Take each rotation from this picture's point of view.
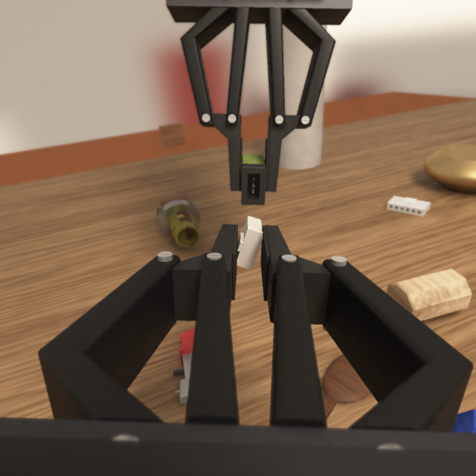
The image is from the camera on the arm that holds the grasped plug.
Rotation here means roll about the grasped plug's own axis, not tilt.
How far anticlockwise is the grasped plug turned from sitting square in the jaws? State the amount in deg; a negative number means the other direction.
-17
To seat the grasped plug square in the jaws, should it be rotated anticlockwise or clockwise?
Anticlockwise
